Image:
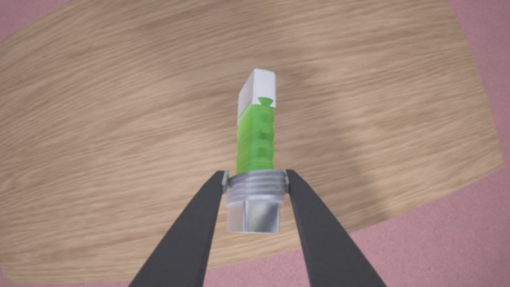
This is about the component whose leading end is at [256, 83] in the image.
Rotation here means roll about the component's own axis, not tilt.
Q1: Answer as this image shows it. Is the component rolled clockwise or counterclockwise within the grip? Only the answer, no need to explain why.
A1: Clockwise
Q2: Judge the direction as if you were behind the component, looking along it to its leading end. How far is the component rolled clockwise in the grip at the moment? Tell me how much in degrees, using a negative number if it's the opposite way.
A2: 19
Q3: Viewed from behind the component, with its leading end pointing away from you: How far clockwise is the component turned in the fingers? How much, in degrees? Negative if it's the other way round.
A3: 19
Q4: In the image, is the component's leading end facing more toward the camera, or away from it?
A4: Away
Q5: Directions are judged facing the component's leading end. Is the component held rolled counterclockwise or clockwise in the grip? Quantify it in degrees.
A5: Counterclockwise, 19°
